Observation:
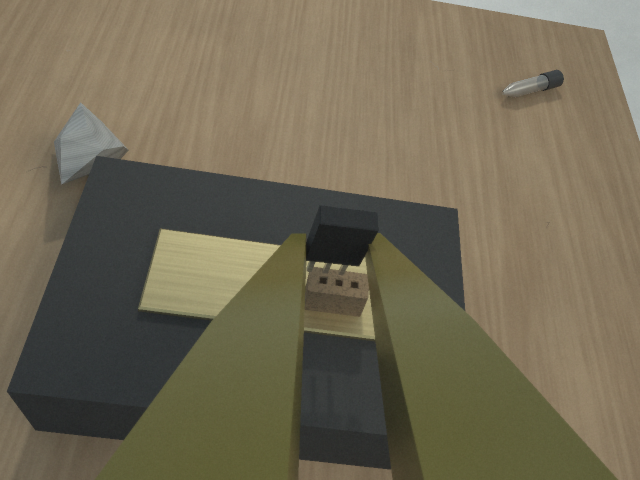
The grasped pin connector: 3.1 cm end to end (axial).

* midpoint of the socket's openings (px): (339, 282)
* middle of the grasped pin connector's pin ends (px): (325, 271)
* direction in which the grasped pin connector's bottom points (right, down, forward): [-0.21, 0.51, 0.84]
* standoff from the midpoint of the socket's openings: 5.5 mm
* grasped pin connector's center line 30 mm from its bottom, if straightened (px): (341, 213)
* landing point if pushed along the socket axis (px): (322, 280)

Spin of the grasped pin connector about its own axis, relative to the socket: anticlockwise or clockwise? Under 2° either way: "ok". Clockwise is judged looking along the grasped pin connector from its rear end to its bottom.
anticlockwise

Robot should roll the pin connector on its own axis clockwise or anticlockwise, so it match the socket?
clockwise

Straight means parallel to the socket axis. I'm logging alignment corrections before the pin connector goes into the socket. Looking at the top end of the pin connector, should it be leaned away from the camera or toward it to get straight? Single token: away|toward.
away

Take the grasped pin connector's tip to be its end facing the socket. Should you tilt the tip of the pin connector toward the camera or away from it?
toward

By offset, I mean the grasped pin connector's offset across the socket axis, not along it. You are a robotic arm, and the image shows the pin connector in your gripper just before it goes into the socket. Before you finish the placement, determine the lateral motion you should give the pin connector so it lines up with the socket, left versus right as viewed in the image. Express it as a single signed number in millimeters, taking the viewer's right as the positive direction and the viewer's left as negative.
+5.2 mm

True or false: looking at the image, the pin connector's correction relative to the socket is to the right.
True

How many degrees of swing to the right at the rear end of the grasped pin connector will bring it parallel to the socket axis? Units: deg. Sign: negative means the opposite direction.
-4

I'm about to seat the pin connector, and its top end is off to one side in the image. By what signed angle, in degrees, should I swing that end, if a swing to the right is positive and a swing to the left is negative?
-4°

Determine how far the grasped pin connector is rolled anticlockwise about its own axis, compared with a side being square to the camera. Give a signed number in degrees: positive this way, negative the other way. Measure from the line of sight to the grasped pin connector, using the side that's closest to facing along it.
+21
